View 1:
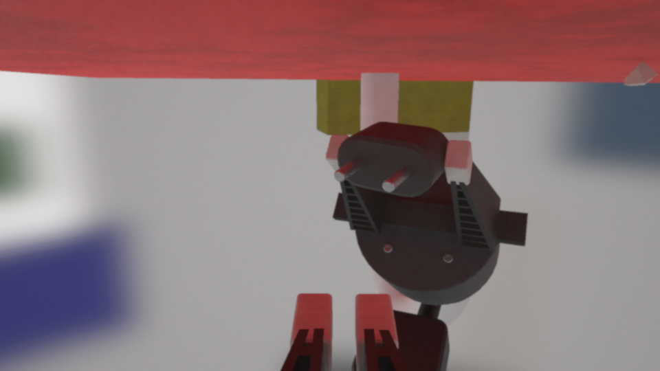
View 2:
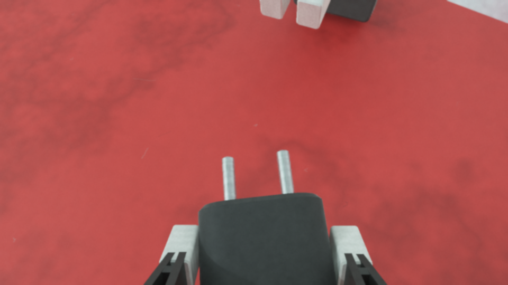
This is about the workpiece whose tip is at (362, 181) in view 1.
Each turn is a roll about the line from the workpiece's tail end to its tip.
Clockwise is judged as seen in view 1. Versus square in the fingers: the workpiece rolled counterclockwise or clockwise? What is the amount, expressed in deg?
Clockwise, 4°
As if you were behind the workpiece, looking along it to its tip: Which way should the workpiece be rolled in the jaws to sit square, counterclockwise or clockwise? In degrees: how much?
Clockwise, 4°
